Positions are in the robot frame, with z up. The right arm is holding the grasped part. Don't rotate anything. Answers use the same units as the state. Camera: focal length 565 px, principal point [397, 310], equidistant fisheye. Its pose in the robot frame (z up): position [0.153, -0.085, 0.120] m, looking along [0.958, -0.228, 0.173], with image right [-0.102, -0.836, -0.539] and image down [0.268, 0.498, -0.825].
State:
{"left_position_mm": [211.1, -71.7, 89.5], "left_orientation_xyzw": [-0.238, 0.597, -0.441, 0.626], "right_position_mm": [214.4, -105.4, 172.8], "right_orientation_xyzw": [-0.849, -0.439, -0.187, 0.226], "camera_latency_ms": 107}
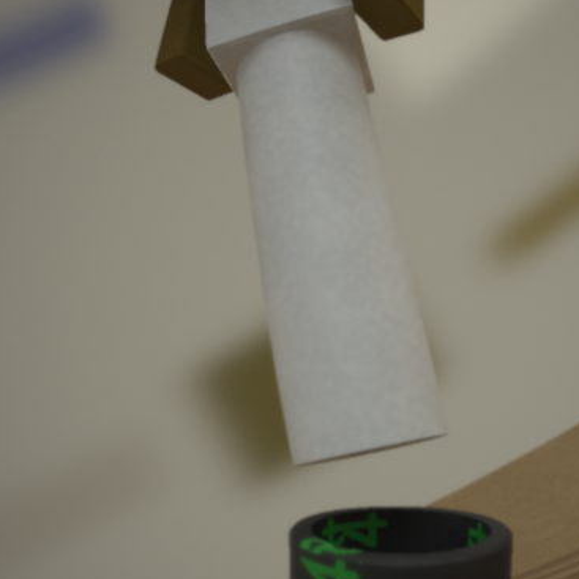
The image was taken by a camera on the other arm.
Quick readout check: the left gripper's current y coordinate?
-71.7
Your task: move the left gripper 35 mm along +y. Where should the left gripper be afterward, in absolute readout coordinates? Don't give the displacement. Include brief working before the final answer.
Now at [211.1, -71.7, 89.5]
Move by [0.0, 35.0, 0.0]
x: 211.1 + 0.0 = 211.1
y: -71.7 + 35.0 = -36.7
z: 89.5 + 0.0 = 89.5
Final answer: [211.1, -36.7, 89.5]
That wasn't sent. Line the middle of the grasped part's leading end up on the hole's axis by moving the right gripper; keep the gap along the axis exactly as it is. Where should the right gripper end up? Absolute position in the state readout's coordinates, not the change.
[210.2, -107.4, 170.8]
